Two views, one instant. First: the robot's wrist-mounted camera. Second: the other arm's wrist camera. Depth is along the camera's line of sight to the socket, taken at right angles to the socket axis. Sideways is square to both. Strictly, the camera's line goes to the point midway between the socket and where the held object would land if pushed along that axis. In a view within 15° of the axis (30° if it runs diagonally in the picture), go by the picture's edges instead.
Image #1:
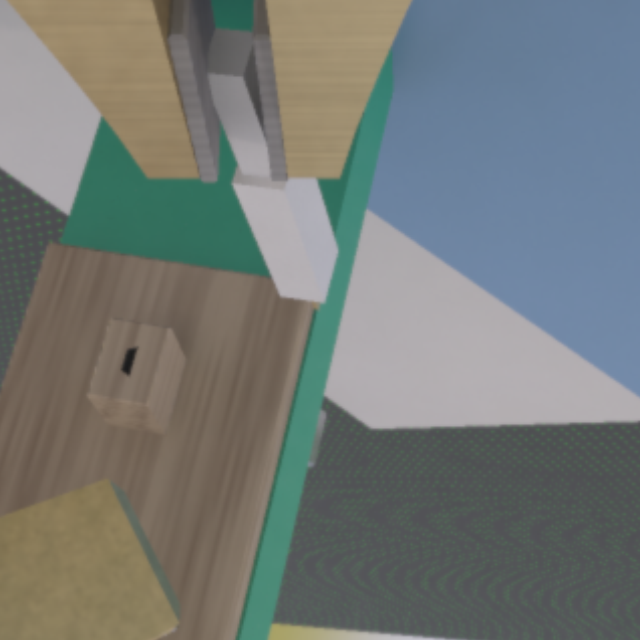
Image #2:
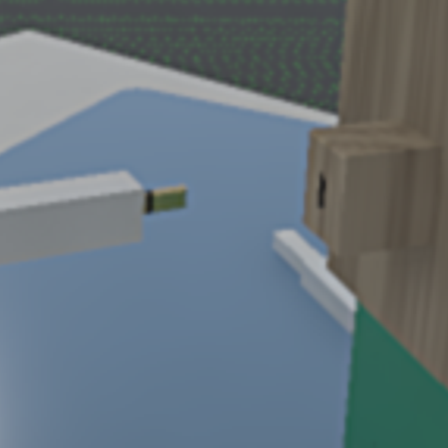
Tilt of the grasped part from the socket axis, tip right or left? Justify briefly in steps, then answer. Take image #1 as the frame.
Tip at (318, 299)
50 mm back along its center line: (259, 134)
If it were straight, that would be at (287, 137)
The difference has a component of 25.1 px left
At about 7.37 px/mm, that's 25.1 / 7.37 = 3.4 mm
Its back end leans asin(3.4 / 50) = 4° that way, so its tip points right
=> right
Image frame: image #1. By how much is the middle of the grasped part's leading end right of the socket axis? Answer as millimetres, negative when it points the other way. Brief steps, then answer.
Tip at (318, 299), socket at (128, 360)
Gap along the axis ≈ 8.6 mm
Pushed straight in, it lands at (322, 319)
Its miss has a component of 195.7 px right
Scale that way ≈ 5.58 px/mm
Offset = 195.7 / 5.58 = 35.1 mm
=> 35.1
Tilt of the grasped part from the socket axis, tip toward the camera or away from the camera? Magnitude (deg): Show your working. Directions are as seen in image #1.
If it were straight, the grasped part would be seen about 26° from end-on
It's seen about 28° from end-on
Its back end leans 28 - 26 = 2° away from the camera, so its tip points toward the camera
=> 2 deg toward
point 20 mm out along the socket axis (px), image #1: (100, 313)
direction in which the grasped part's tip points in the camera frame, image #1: [0.14, 0.37, 0.92]
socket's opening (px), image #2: (321, 192)
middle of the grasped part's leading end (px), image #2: (185, 197)
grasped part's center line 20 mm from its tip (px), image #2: (76, 214)
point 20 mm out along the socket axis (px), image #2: (192, 208)
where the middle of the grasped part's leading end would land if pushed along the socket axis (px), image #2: (231, 192)
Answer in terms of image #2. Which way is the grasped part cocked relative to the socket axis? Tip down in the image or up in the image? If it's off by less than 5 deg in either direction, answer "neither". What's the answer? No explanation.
neither
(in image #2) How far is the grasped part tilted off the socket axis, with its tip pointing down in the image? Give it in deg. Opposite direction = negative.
-2
